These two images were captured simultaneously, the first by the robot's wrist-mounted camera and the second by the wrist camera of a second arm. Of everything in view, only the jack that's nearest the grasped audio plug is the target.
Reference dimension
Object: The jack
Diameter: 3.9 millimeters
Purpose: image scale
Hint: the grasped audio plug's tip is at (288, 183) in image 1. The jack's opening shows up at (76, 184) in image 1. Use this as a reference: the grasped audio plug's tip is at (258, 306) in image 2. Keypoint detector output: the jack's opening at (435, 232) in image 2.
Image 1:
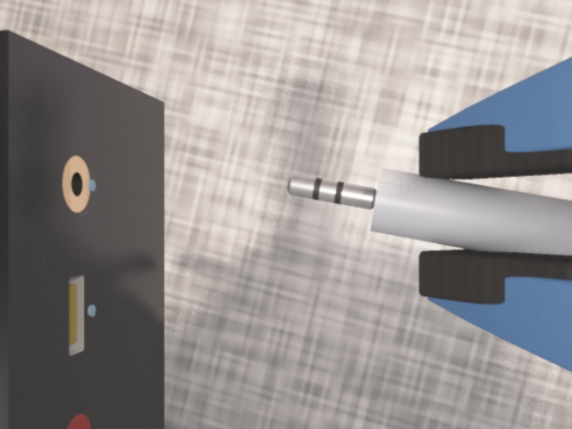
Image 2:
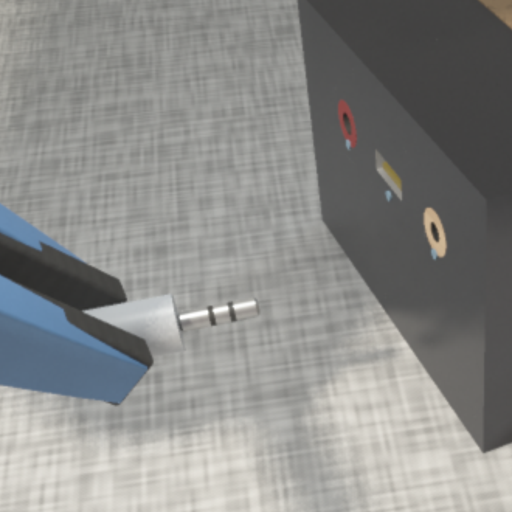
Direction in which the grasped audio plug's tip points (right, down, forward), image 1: [-0.97, -0.18, 0.15]
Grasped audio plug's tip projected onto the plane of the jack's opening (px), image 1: (90, 185)
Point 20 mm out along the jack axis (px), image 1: (195, 183)
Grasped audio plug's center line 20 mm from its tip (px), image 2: (143, 329)
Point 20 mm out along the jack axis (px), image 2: (331, 262)
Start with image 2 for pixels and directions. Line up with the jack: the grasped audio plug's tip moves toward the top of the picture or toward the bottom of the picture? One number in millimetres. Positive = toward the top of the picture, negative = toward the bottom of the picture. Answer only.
+4
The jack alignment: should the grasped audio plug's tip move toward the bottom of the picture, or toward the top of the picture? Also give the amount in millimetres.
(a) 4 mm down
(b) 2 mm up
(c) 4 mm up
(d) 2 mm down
c
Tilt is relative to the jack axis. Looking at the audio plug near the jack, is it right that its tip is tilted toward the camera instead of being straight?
Yes
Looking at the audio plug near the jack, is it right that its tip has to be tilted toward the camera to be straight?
No
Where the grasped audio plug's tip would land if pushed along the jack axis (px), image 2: (435, 253)
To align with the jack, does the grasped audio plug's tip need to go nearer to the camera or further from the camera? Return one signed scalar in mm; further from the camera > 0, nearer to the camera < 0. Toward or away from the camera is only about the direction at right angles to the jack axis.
-3
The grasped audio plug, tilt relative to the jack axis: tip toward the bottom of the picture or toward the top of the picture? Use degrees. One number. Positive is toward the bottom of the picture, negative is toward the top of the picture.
+5
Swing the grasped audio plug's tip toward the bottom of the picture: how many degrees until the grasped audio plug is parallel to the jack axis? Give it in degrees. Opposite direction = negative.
-5
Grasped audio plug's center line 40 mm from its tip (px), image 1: (547, 230)
